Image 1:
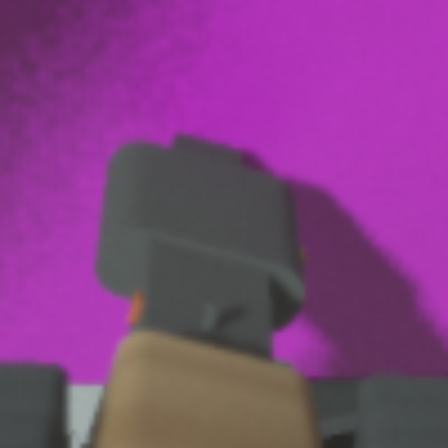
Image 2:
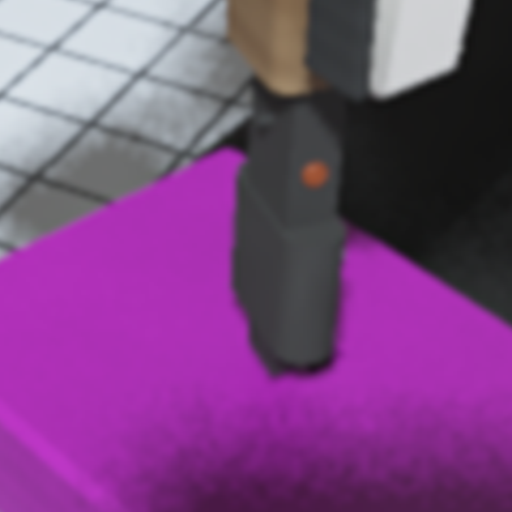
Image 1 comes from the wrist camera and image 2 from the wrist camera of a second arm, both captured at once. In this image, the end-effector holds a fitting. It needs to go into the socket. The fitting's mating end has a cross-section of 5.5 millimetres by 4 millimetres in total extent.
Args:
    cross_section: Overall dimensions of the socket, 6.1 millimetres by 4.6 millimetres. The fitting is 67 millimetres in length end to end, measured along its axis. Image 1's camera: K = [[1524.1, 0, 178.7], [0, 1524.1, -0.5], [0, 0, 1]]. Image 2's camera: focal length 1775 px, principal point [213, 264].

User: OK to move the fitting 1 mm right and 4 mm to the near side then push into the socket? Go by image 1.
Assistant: Not yet. That move goes the wrong way. Turn the fitting 20° counterclockwise, as seen from its back end. Shift the fitting 1 mm right and 4 mm to the far side. Then push it straight in.
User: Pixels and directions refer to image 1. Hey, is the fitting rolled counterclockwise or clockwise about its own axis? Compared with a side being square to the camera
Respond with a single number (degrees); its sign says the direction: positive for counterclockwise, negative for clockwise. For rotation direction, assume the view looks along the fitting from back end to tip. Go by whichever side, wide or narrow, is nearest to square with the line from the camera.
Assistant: -17
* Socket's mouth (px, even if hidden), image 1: [205, 198]
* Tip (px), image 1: [200, 159]
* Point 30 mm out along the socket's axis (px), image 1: [195, 420]
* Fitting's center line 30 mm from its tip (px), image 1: [198, 390]
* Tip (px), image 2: [277, 355]
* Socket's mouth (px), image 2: [308, 349]
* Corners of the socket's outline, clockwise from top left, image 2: [269, 343], [303, 323], [347, 354], [313, 375]
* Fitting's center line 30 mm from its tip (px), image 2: [299, 78]
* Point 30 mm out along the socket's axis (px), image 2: [331, 84]
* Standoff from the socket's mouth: 2 mm
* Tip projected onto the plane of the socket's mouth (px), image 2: [276, 369]
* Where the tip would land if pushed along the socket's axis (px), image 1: [201, 150]
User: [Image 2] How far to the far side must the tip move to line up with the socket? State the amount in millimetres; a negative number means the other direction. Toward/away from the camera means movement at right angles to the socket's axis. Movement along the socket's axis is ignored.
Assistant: 3
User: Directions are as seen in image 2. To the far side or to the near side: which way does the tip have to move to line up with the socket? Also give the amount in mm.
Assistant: Far side, 3 mm
